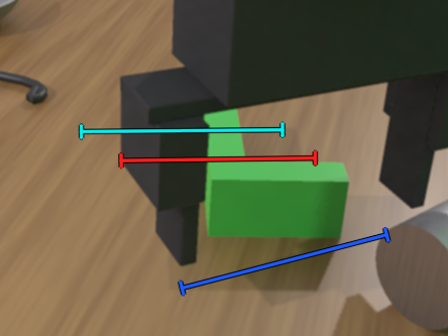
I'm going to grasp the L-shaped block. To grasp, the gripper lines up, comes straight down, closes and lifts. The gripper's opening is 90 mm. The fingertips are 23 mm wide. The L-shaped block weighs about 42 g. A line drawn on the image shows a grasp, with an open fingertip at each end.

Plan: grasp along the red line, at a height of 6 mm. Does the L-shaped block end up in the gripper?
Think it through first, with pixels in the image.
Open fingertips: (121, 160) and (315, 158)
Way in: clear.
The fingers overlap it by 22 mm from their tips.
Width at the pads: 15 mm
Once gripped, the pads press on it head-on.
Weight: about 42 g
Center of mass: (246, 174), 28 mm horizontally from the middle of where it's gripped
The pads can hold that.
Answer: Yes.
